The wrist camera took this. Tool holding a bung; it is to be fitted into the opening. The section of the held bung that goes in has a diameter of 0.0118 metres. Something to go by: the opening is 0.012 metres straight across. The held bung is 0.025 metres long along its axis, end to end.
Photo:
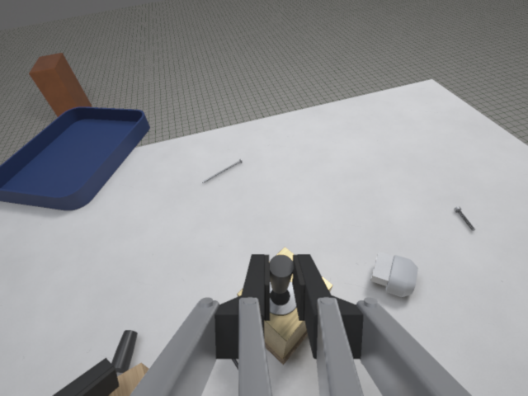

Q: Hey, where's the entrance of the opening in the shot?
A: (280, 295)
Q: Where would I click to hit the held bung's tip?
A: (279, 285)
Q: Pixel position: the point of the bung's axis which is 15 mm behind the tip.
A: (280, 273)
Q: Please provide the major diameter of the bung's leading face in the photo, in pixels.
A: 17
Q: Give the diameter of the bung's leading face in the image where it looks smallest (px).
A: 16
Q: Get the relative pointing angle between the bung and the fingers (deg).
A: 48
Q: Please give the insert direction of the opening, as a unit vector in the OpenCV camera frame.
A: [0.00, 0.62, 0.79]
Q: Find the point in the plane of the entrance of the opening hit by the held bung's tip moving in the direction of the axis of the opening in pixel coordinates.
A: (278, 293)
